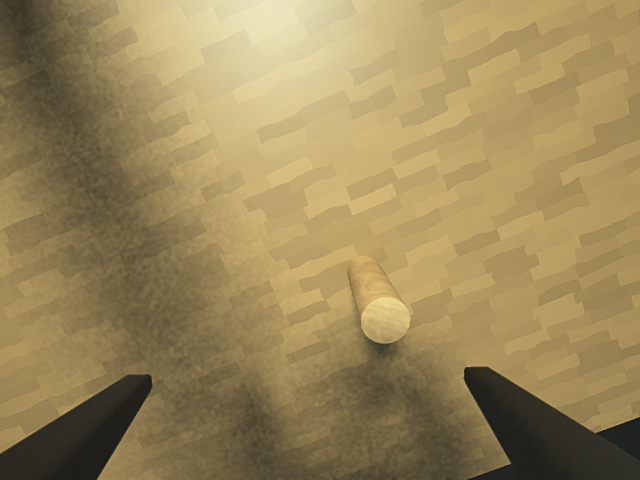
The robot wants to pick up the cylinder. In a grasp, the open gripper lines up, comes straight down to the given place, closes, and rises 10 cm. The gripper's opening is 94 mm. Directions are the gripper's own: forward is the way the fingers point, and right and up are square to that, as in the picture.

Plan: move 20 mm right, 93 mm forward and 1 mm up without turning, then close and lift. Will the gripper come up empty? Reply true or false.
true

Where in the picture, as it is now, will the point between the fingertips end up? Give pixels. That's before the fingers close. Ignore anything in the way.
(347, 277)
